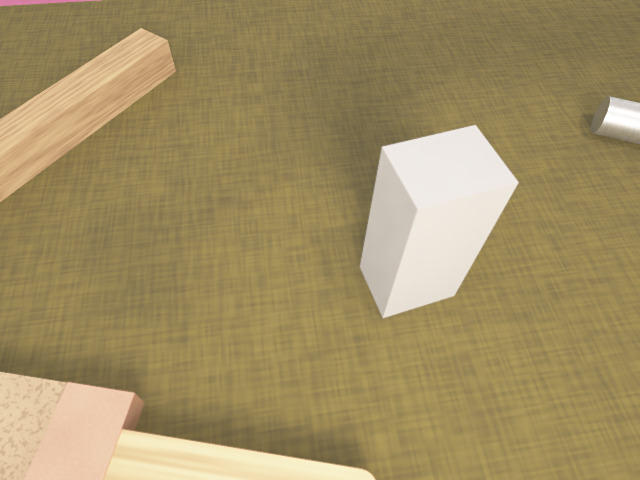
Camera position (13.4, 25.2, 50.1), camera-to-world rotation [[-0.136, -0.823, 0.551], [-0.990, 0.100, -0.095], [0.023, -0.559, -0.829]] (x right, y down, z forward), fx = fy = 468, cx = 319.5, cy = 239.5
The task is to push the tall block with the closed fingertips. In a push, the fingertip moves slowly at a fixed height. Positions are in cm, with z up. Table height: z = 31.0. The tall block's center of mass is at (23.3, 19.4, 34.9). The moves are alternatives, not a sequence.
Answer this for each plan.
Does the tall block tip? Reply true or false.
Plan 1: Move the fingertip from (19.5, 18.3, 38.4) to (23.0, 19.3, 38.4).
true
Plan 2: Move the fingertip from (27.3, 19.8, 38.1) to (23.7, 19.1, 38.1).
true
